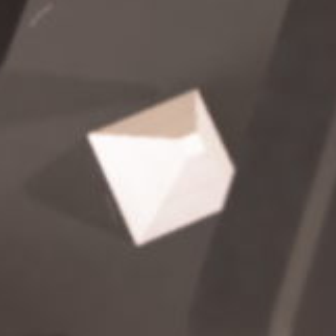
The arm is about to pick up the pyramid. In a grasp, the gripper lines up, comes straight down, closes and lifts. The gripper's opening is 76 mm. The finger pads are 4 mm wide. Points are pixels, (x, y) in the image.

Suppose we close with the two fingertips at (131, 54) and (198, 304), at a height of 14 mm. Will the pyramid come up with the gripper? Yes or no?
Yes
